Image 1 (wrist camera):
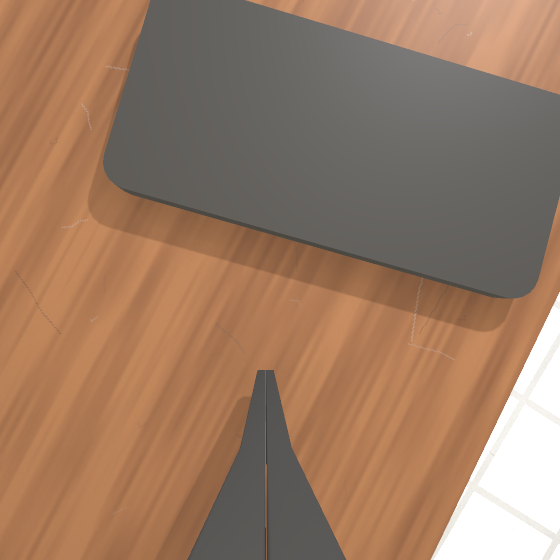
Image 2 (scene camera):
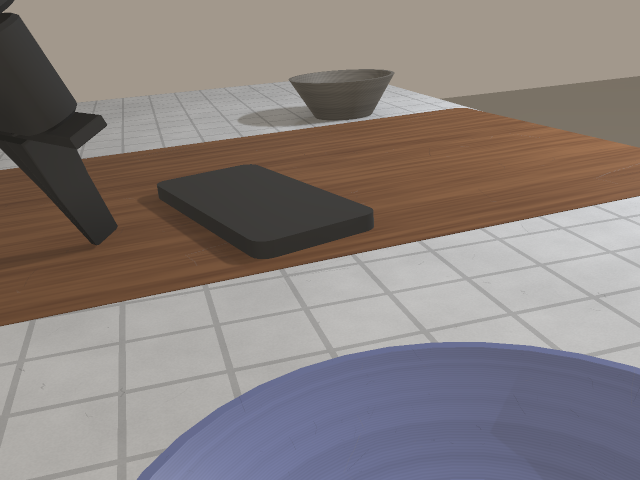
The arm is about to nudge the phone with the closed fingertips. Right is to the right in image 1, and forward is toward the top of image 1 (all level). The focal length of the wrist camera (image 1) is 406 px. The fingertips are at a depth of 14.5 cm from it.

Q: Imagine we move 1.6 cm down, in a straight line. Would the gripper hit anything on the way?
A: Yes

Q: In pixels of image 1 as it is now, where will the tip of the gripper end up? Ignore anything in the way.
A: (265, 377)

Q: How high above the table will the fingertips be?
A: -1.2 cm

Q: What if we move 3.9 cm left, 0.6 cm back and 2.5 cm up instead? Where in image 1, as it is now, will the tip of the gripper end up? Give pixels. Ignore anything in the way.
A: (131, 428)

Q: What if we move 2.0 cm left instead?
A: (209, 387)

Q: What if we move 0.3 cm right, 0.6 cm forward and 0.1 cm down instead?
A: (273, 371)
